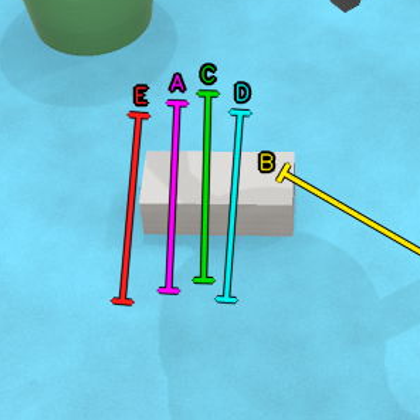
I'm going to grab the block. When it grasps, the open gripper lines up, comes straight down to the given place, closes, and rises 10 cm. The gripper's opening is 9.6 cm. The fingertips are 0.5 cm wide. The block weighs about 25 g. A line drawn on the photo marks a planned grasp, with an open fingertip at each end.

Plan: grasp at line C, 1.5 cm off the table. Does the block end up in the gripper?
Yes.
